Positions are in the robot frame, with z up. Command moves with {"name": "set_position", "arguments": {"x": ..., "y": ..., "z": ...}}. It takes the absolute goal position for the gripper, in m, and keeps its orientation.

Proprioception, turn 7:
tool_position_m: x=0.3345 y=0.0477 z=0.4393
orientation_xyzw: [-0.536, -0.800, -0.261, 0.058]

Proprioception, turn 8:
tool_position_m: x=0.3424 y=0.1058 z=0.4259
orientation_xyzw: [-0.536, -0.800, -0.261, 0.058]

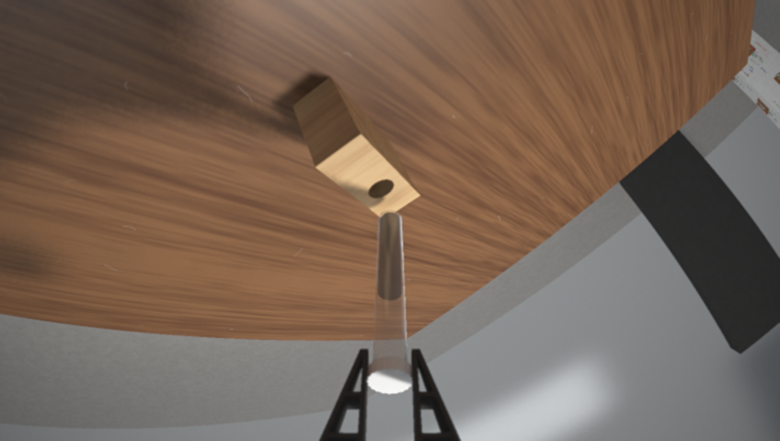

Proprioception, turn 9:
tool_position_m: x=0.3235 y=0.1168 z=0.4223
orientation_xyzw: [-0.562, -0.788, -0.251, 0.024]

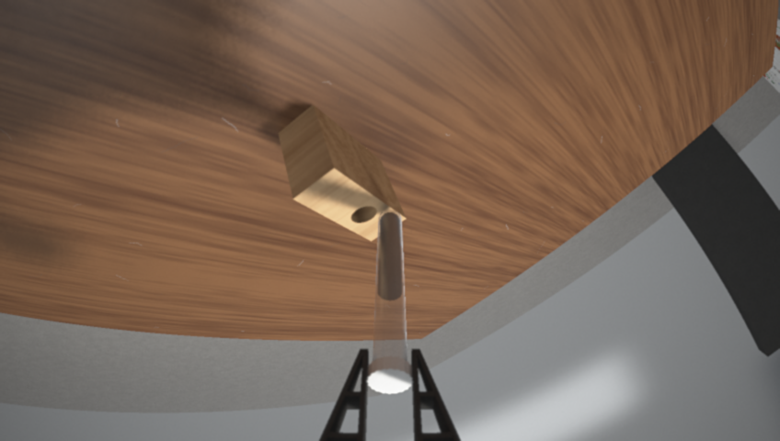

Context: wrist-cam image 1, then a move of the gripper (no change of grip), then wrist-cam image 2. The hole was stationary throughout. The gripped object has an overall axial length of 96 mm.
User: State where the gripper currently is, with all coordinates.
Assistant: x=0.3235 y=0.1168 z=0.4223
